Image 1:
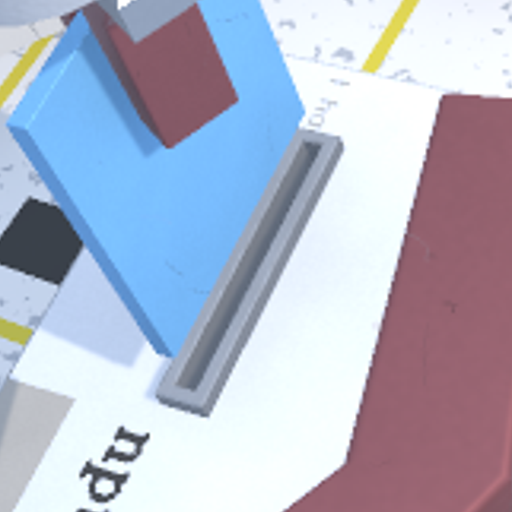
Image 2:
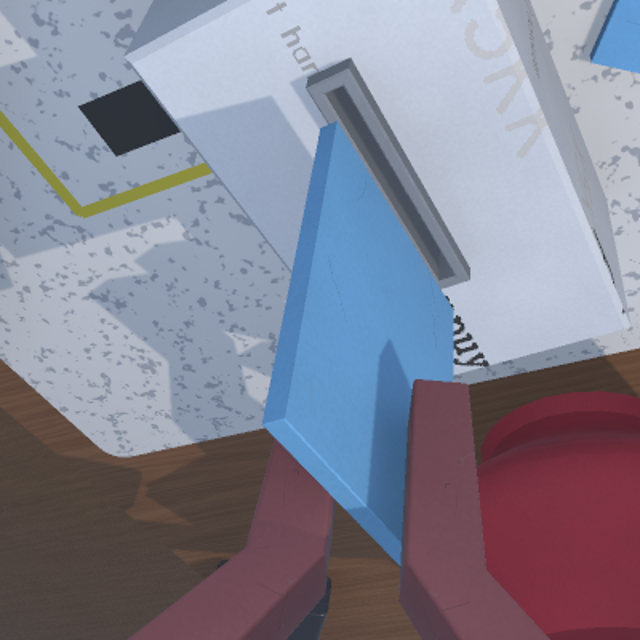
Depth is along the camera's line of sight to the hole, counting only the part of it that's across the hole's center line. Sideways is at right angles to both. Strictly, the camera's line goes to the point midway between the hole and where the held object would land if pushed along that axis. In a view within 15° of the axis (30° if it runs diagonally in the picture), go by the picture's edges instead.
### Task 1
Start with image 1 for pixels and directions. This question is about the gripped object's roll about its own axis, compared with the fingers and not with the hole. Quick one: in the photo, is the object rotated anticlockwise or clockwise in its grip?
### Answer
It's rotated anticlockwise in its grip.
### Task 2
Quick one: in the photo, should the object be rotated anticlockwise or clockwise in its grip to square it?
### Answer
It should be rotated clockwise in its grip.
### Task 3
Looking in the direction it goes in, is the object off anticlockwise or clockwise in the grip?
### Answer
anticlockwise
